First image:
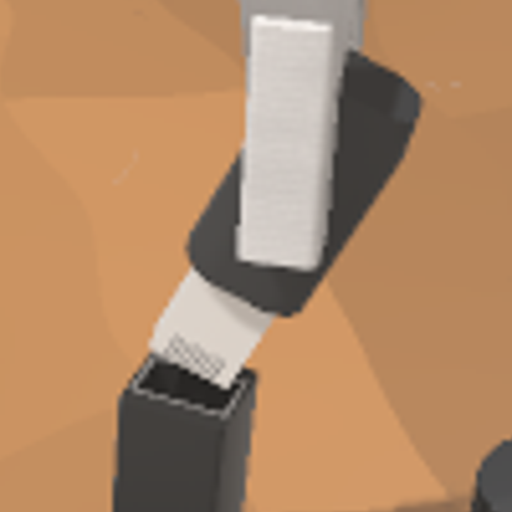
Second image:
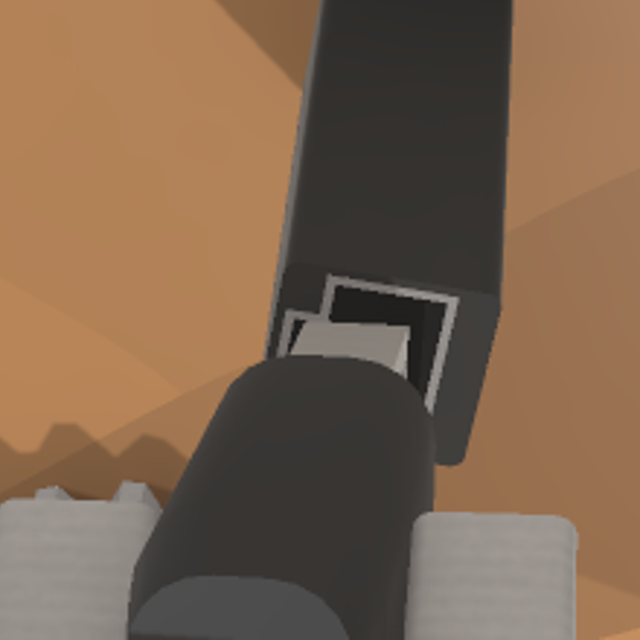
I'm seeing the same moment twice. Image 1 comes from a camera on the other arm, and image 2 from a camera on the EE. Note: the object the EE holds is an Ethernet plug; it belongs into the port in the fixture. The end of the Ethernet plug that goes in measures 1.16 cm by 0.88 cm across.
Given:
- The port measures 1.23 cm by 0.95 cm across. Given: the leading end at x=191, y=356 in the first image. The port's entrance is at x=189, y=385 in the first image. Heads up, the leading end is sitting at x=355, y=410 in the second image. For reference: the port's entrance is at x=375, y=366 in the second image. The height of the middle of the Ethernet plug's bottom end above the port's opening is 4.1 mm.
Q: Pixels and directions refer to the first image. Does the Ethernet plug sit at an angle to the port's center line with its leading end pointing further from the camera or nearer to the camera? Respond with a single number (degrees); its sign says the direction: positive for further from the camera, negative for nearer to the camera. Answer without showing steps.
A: 0

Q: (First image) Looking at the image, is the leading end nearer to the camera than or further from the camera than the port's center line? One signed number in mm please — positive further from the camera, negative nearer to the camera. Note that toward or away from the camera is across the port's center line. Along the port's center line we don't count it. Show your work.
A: The first image: leading end at x=191, y=356, port at x=189, y=385
The second image: leading end at x=355, y=410, port at x=375, y=366
Let g be the gap along the axis, d the offset away from the first image's camera, and s the offset to the right in the first image
s ≈ -0.1 mm
In the first image it looks 3.9 mm out along the axis: 0.8 g + 0.61 d = 3.9
In the second image it looks -1.0 mm across the axis (right is positive): -0.97 d - 0.22 s = -1.0
Solving: g = 4.1 mm, d = 1.1 mm
Final answer: +1.1

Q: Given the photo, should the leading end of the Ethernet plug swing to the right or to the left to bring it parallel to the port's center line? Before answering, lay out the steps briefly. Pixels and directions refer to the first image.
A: Leading end at x=191, y=356
30 mm back along its center line: x=301, y=184
If it were straight, that would be at x=208, y=160
The difference has a component of 94.9 px to the right
At about 8.17 px/mm, that's 94.9 / 8.17 = 11.6 mm
Its rear end leans asin(11.6 / 30) = 23° that way, so its leading end points to the left
Final answer: right

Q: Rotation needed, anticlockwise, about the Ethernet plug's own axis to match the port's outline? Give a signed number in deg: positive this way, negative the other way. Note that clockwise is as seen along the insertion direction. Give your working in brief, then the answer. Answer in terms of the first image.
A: Across its leading end, its midline runs from x=152, y=335 to x=230, y=376
Matched to the port, that would run from x=154, y=331 to x=228, y=380
So it's rolled about 10° anticlockwise
Final answer: -10

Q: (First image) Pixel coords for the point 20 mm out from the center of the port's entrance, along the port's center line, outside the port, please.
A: x=200, y=260

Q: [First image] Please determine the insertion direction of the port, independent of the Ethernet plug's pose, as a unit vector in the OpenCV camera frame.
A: [0.00, 0.76, 0.65]

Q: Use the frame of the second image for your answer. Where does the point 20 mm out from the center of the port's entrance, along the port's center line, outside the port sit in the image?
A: x=354, y=589

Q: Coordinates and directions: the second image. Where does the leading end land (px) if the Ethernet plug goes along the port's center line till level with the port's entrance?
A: x=359, y=368

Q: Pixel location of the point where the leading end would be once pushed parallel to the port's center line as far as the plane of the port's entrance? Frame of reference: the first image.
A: x=189, y=380

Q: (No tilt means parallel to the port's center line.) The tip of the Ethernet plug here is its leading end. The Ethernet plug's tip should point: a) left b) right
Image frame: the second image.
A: a

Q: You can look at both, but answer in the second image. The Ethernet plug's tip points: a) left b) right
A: b

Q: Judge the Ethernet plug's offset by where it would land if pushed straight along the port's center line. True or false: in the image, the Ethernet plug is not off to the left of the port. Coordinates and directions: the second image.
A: False

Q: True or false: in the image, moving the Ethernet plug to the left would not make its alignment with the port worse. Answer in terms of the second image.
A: False
